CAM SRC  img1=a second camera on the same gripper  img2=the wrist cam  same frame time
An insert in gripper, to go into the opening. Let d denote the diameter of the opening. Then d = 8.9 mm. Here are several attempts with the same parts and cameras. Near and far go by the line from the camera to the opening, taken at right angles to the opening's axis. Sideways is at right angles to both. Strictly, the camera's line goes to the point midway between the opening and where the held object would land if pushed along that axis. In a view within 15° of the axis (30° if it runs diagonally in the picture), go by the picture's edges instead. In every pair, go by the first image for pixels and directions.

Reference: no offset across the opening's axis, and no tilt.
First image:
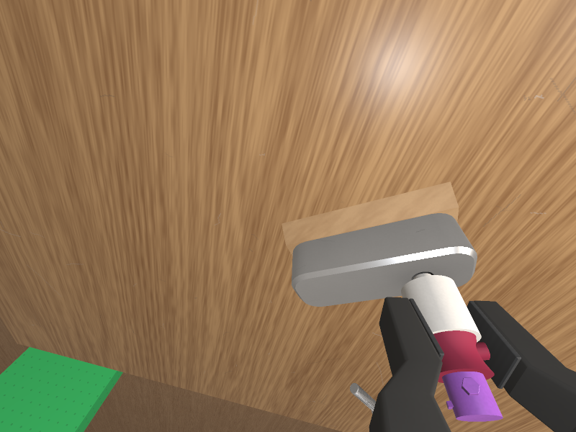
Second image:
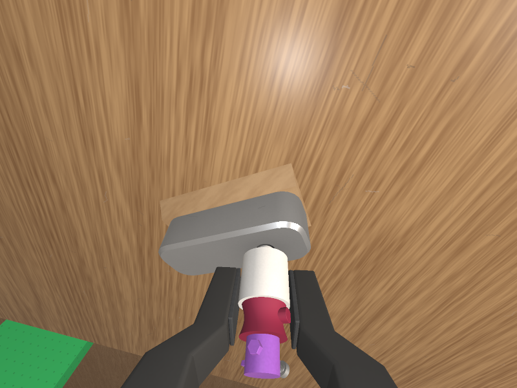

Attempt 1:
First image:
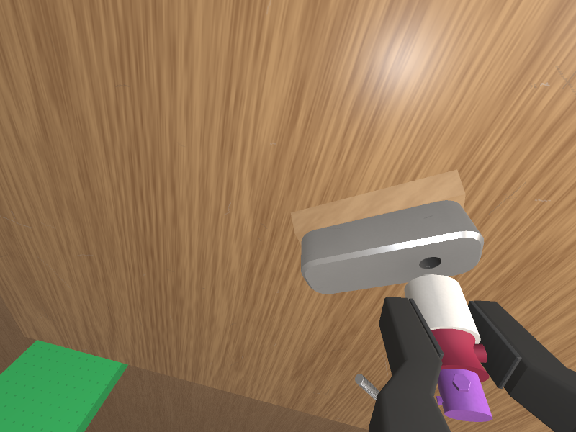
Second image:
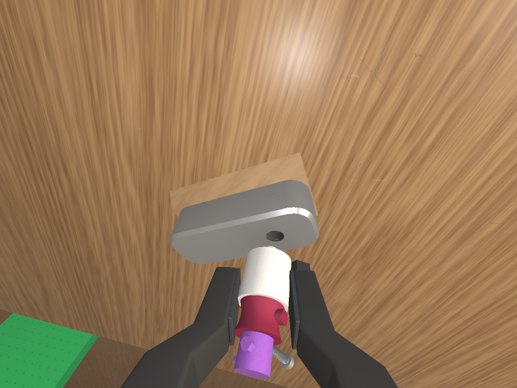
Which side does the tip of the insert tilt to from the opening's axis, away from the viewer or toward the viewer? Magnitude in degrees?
away, 5°
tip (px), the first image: [428, 278]
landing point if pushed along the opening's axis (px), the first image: [423, 266]
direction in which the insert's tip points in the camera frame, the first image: [0.17, -0.66, 0.73]

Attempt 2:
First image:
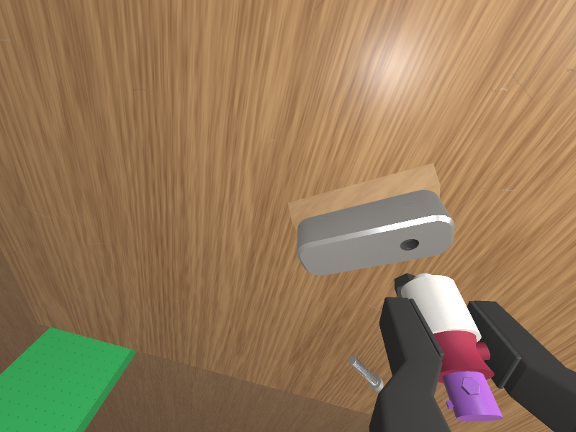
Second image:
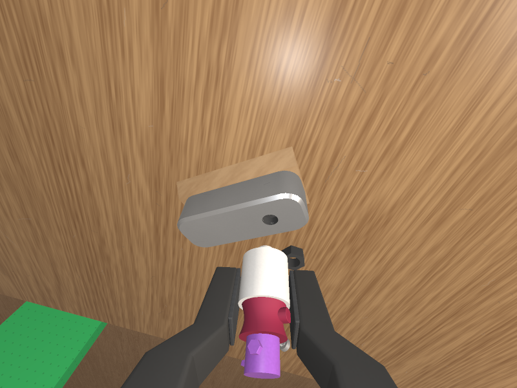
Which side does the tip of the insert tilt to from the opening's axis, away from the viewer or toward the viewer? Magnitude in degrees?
0°
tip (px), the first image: [422, 277]
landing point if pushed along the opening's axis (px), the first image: [407, 239]
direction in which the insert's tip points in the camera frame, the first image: [0.05, -0.69, 0.72]
